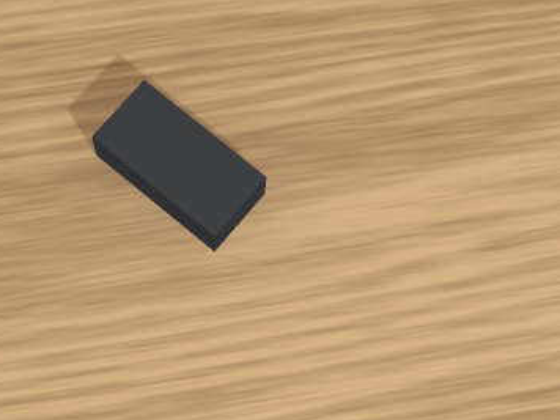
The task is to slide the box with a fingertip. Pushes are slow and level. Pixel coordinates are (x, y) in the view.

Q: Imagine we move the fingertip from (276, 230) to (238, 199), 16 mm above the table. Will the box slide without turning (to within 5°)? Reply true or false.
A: true
